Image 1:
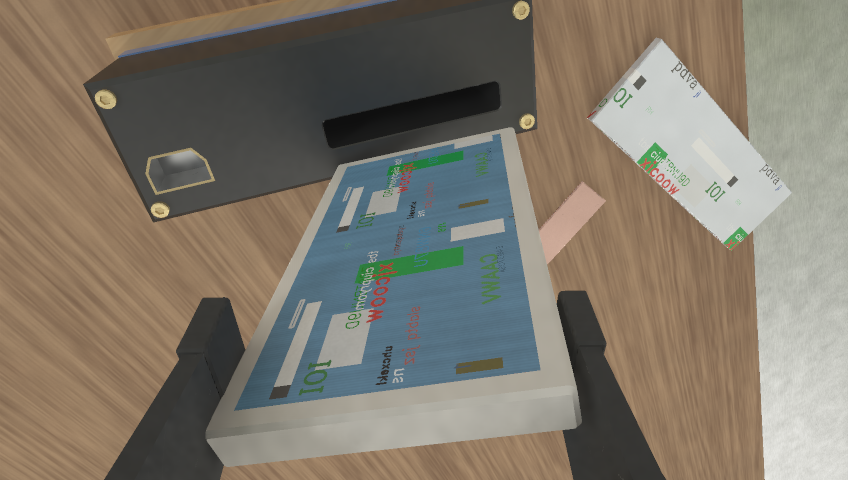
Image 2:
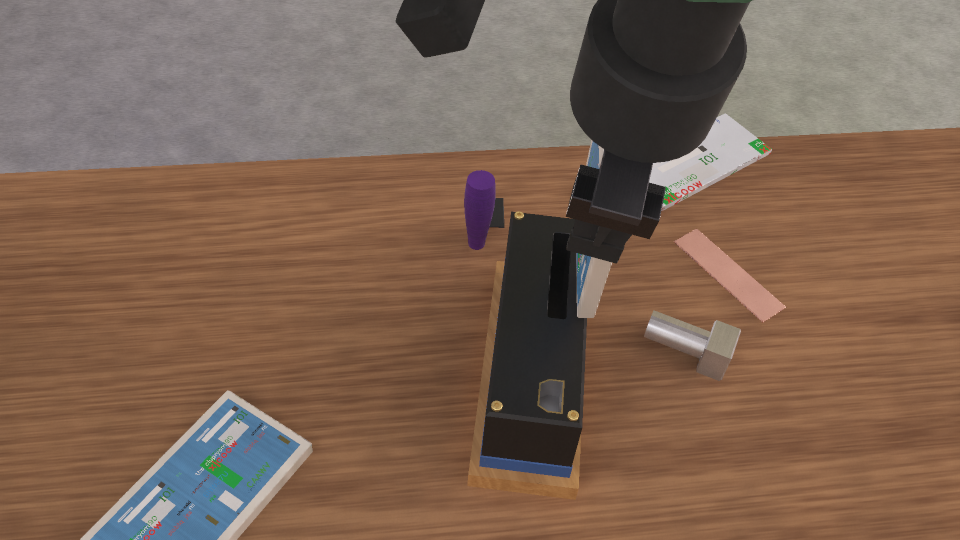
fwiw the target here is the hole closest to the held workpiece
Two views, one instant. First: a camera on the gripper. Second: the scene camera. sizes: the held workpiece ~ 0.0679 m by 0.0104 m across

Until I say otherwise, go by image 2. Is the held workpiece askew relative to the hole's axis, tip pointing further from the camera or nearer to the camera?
further

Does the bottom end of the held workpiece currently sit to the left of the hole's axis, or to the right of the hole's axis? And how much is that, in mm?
right, 14 mm

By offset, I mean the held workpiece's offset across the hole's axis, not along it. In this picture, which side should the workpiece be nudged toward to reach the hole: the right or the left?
It should be nudged toward the left.

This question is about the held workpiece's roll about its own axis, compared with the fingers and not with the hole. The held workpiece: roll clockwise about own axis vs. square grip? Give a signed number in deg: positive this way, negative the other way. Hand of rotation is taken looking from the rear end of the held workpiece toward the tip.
-13

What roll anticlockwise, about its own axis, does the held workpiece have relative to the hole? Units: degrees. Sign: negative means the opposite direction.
5

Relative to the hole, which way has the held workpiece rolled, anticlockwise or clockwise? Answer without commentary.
anticlockwise
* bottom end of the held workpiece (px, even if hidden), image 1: [425, 158]
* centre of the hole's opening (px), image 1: [414, 115]
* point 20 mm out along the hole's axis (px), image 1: [426, 131]
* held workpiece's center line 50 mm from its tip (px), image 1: [415, 224]
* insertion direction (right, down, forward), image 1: [-0.23, -0.49, 0.84]
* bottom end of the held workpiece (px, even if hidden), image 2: [584, 266]
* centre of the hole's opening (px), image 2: [559, 273]
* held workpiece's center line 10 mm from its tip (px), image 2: [586, 259]
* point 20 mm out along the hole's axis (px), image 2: [563, 252]
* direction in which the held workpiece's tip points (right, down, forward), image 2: [0.01, 0.40, 0.92]
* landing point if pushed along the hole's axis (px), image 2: [582, 276]
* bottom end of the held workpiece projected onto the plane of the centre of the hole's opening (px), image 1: [419, 149]
